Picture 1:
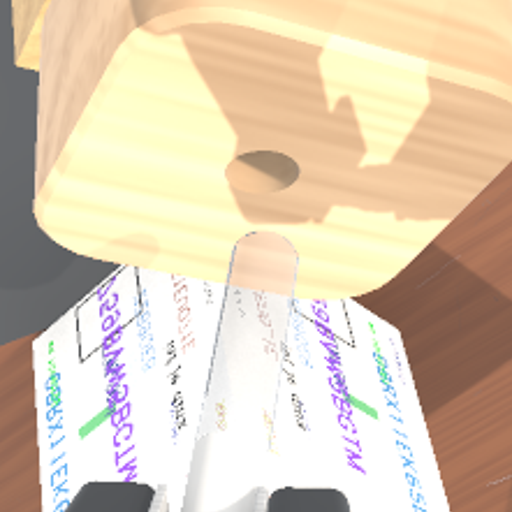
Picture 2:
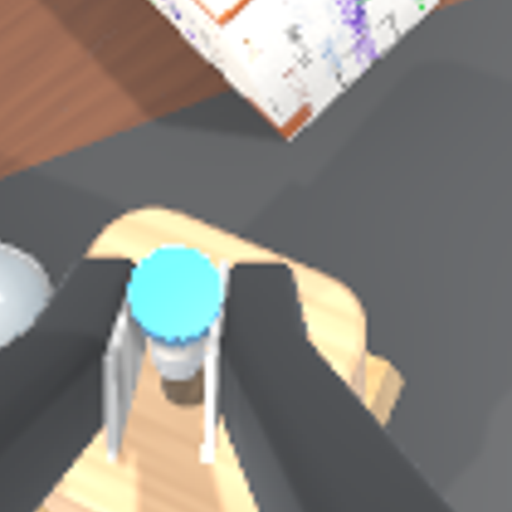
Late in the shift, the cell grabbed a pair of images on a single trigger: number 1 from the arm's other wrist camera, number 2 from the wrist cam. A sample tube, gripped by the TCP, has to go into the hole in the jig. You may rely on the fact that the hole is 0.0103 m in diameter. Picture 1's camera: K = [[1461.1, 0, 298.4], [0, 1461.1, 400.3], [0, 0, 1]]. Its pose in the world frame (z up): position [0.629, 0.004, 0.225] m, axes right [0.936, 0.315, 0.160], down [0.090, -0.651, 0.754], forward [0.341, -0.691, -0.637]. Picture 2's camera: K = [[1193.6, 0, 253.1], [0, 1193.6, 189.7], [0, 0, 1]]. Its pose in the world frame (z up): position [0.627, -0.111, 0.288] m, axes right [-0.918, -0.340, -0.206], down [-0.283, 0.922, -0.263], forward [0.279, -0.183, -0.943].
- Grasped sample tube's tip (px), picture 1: (266, 253)
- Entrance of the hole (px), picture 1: (262, 172)
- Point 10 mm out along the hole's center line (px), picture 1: (264, 235)
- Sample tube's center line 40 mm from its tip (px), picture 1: (224, 491)
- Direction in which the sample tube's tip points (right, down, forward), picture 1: [0.10, -0.75, 0.66]
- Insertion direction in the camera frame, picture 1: [-0.04, -0.90, 0.43]
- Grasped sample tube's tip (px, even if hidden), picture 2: (178, 356)
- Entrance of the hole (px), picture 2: (188, 381)
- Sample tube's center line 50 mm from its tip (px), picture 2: (176, 316)
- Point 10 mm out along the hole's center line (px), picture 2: (181, 360)
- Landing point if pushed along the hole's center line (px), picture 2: (188, 383)
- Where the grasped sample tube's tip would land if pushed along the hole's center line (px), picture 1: (262, 170)

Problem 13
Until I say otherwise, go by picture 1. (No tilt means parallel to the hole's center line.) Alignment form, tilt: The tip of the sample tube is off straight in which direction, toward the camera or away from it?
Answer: The tip is off straight by 16° away from the camera.

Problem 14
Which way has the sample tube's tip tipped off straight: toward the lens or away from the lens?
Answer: Away from the lens, by 16°.

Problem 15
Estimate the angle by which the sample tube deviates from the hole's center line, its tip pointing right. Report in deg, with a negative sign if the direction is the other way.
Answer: 8
